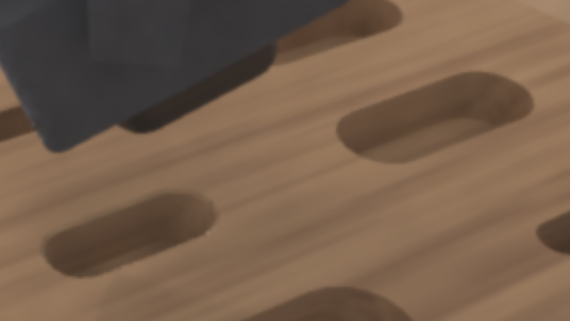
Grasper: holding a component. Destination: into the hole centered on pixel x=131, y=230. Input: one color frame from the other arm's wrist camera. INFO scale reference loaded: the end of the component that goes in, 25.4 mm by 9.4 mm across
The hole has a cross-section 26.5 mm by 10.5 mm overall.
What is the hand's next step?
Tilt the component's rear end 19° to the right and 15° away from the viewer, pivoting on its leading end. Roll it 12° anticlockwise, as seen from its rear end. Move the component 7.3 mm to the left and 13.1 mm toward the viewer. Then guide it straight in.

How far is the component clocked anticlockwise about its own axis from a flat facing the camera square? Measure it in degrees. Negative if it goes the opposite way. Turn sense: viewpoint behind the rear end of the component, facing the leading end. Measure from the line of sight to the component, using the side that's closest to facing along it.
9
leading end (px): (196, 83)
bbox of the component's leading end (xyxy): [118, 34, 275, 133]
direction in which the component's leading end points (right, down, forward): [0.33, 0.61, 0.72]
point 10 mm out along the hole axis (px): (135, 174)
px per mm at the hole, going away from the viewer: 4.6
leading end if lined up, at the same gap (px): (137, 134)
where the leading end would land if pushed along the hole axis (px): (186, 177)
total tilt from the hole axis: 24°
